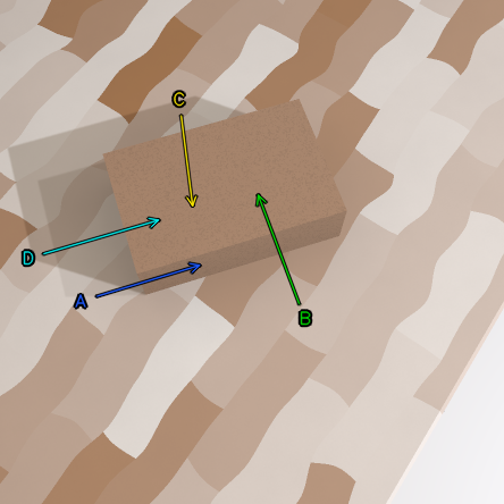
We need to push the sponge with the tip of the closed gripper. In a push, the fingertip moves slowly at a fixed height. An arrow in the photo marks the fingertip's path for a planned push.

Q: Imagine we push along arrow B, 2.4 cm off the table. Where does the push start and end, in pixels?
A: From (299, 304) to (258, 195)

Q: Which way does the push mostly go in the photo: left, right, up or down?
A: up

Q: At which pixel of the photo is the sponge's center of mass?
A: (223, 195)

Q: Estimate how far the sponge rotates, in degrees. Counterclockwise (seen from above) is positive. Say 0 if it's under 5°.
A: 21
